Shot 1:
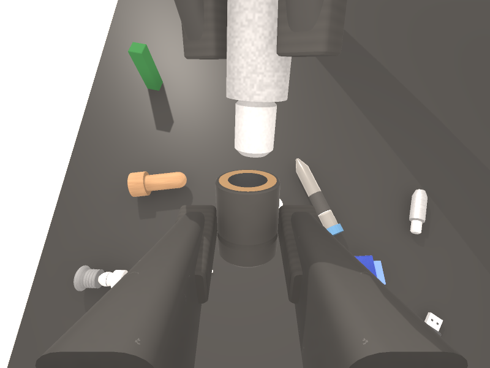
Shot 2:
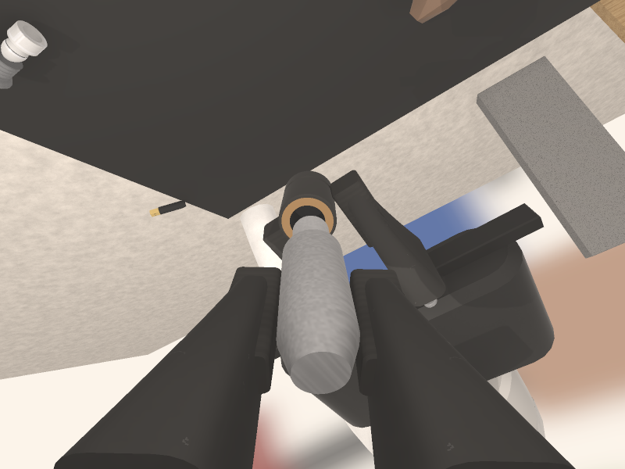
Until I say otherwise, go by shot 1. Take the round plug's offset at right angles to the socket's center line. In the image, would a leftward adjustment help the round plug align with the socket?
Yes
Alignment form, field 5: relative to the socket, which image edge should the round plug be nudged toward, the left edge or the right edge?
Left edge
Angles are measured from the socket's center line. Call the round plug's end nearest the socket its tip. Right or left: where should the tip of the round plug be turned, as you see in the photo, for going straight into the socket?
right
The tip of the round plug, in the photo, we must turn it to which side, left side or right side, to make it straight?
right
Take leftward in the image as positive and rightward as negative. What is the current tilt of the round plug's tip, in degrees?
2°
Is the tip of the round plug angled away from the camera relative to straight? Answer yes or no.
yes
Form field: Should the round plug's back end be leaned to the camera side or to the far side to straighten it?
The back end should be leaned 2° to the far side.
